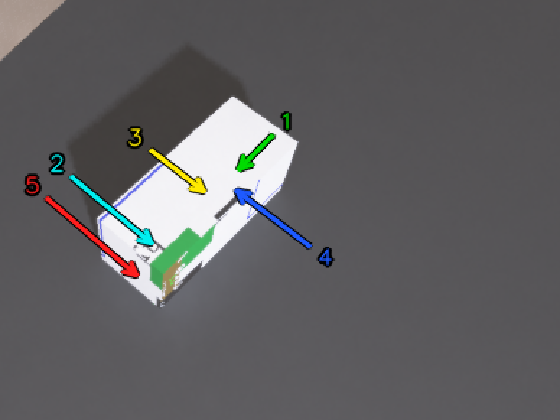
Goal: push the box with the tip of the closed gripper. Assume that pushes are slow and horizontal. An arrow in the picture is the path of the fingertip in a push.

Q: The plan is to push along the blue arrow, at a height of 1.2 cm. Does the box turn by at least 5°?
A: Yes.
